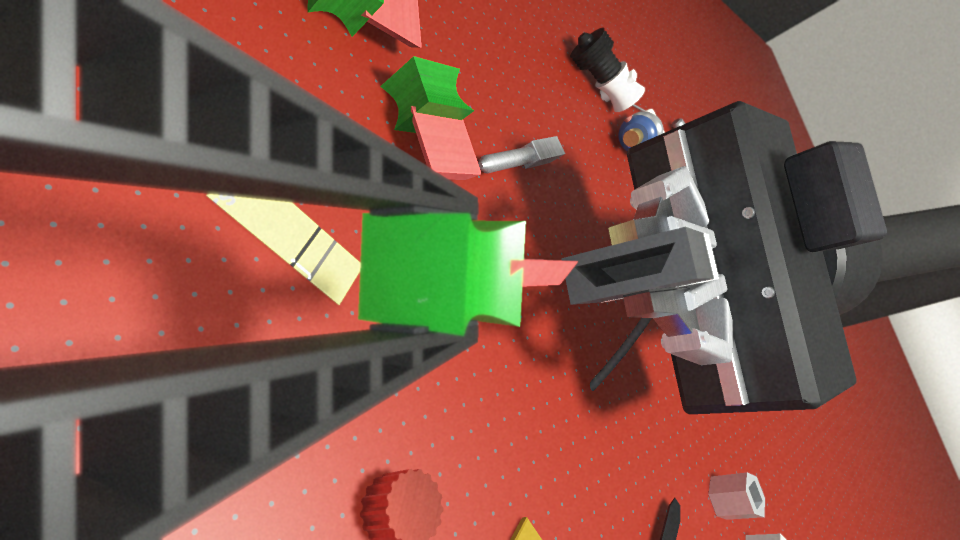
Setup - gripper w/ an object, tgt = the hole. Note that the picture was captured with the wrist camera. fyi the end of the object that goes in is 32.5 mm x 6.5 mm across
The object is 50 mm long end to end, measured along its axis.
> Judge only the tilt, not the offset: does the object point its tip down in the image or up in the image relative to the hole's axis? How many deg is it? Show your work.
Tip at [526, 270]
50 mm back along its center line: [410, 270]
If it were straight, that would be at [415, 265]
The difference has a component of 5.3 px down in the image
At about 4.71 px/mm, that's 5.3 / 4.71 = 1.1 mm
Its tail end leans asin(1.1 / 50) = 1° that way, so its tip points up in the image
Answer: Up, 1 degree
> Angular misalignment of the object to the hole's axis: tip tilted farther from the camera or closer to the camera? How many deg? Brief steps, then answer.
If it were straight, the object would be seen about 28° from end-on
It's seen about 30° from end-on
Its tail end leans 30 - 28 = 2° farther from the camera, so its tip points closer to the camera
Answer: Closer, 2 degrees
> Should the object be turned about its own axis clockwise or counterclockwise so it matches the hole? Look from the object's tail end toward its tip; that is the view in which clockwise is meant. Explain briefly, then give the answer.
Across its tip, its midline runs from [526, 281] to [527, 259]
Matched to the hole, that would run from [529, 280] to [524, 259]
So it's rolled about 16° clockwise
Answer: Counterclockwise
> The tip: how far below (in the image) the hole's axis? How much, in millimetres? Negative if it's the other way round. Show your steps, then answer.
Tip at [526, 270], hole at [624, 267]
Gap along the axis ≈ 53.3 mm
Pushed straight in, it lands at [596, 273]
Its miss has a component of 7.2 px down in the image
Scale that way ≈ 2.79 px/mm
Offset = 7.2 / 2.79 = 2.6 mm
Answer: 2.6
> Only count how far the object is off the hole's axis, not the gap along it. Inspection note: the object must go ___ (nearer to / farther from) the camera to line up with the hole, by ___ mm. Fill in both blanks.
Nearer to, 10.6 mm
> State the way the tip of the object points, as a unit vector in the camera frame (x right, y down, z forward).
[0.57, 0.00, 0.82]
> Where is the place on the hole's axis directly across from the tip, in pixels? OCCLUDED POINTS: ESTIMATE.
[561, 262]
